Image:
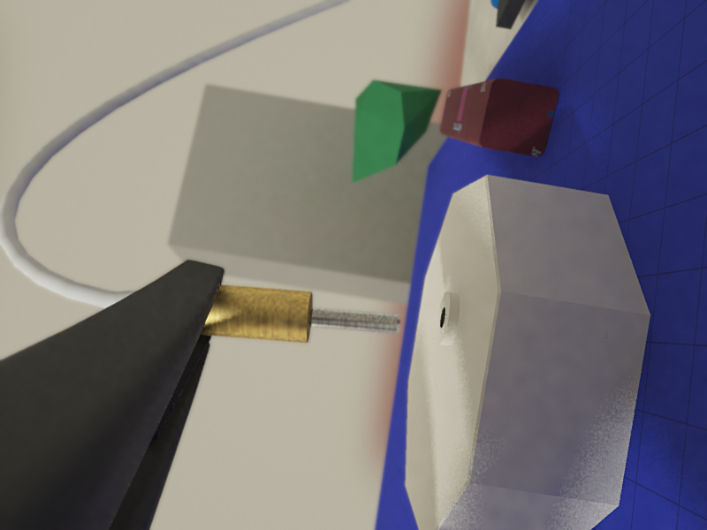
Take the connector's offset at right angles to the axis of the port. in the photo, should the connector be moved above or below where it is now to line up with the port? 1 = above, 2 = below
1
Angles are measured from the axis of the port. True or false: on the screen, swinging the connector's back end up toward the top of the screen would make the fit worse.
False
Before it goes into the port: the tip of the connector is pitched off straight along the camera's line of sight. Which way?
Toward the lens
